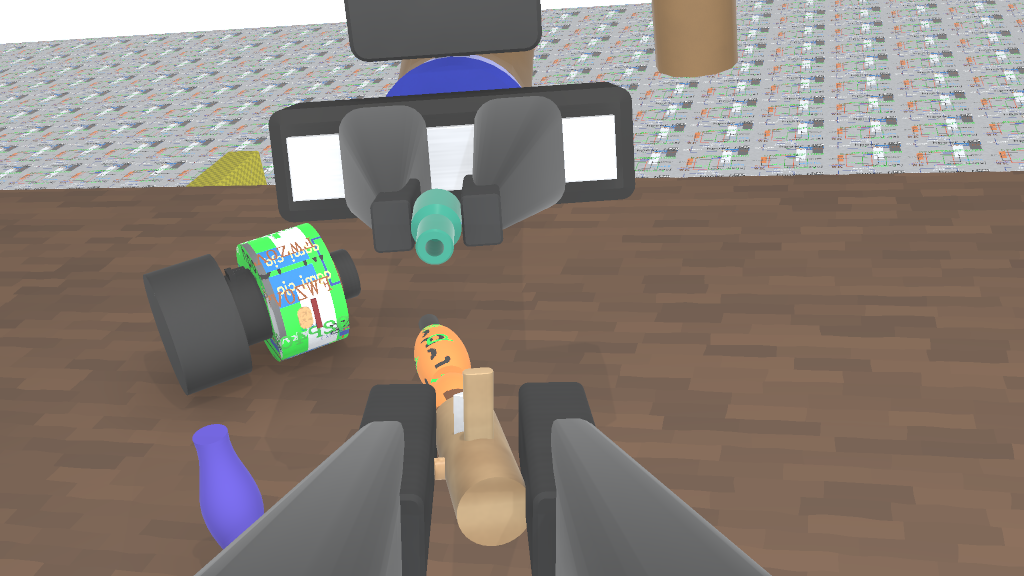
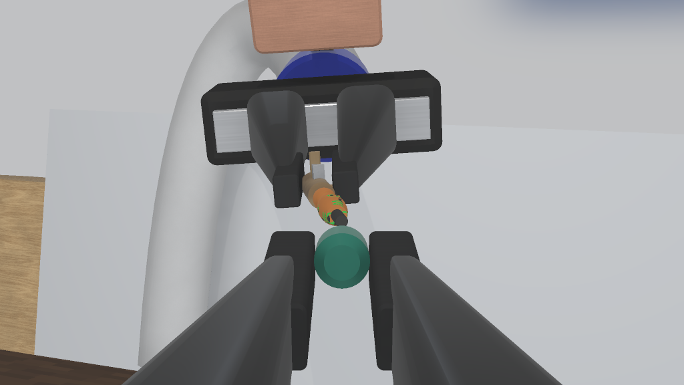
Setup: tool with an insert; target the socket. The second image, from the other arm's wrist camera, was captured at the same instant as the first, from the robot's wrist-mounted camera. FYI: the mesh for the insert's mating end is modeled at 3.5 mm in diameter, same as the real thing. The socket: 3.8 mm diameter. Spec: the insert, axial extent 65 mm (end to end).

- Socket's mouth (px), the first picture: (434, 247)
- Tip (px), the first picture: (428, 323)
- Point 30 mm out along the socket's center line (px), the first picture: (429, 308)
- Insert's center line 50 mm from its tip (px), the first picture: (474, 453)
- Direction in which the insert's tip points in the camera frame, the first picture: [-0.19, -0.30, 0.93]
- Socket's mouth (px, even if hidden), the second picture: (342, 242)
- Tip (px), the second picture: (341, 221)
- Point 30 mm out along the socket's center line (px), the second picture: (342, 224)
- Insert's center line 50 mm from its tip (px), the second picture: (318, 191)
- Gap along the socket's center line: 36.0 mm
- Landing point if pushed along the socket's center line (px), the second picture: (341, 242)
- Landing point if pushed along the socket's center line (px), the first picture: (434, 248)
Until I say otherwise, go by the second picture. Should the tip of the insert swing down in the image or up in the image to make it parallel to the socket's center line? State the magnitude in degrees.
Up, 4°
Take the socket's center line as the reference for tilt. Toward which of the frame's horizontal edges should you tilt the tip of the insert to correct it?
Toward the top edge
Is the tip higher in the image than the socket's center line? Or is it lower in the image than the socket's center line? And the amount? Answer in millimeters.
Lower, 0.1 mm
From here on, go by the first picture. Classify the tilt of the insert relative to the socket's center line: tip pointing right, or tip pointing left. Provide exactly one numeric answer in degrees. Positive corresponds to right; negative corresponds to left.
-8
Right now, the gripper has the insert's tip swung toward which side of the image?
Left
